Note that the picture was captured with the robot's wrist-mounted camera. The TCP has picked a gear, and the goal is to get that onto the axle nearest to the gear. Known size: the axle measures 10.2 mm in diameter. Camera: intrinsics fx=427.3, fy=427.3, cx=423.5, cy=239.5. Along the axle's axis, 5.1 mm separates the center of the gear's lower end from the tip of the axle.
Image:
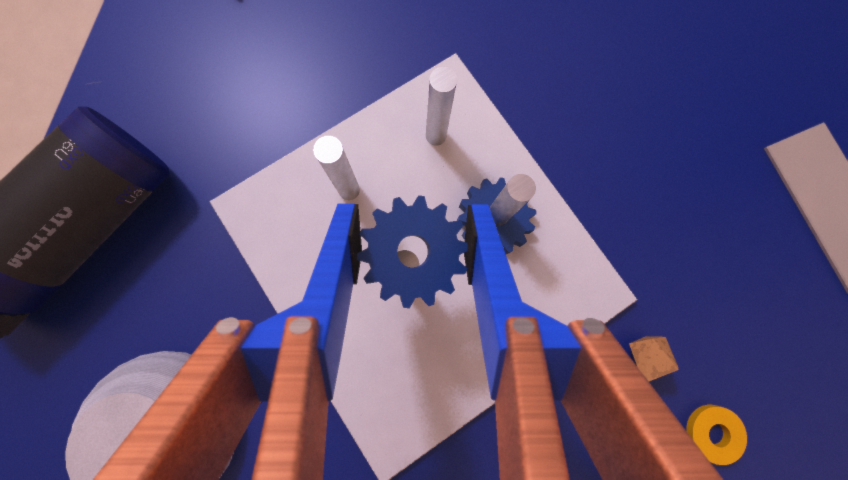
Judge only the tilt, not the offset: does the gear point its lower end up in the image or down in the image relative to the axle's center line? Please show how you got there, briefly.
Lower end at [412, 251]
10 mm back along its center line: [414, 251]
If it were straight, that would be at [412, 247]
The difference has a component of 4.3 px down in the image
At about 3.2 px/mm, that's 4.3 / 3.2 = 1.3 mm
Its rear end leans asin(1.3 / 10) = 7° that way, so its lower end points up in the image
=> up

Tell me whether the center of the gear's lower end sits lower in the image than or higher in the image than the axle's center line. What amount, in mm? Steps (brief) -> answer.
Lower end at [412, 251], axle at [404, 264]
Gap along the axis ≈ 5.1 mm
Pushed straight on, it lands at [412, 253]
Its miss has a component of 11.1 px up in the image
Scale that way ≈ 2.9 px/mm
Offset = 11.1 / 2.9 = 3.8 mm
=> 3.8 mm higher

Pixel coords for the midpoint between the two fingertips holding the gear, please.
[413, 228]

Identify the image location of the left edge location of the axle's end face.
[389, 264]

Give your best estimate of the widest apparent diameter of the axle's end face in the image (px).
30

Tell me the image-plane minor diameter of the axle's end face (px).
29

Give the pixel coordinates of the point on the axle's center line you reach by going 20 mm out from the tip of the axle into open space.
[403, 257]

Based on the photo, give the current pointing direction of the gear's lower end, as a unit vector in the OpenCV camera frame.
[-0.11, 0.03, 0.99]

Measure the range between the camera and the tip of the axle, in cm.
14.7 cm

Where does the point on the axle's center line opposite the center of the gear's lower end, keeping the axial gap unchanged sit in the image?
[404, 263]

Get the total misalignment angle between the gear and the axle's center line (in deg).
9
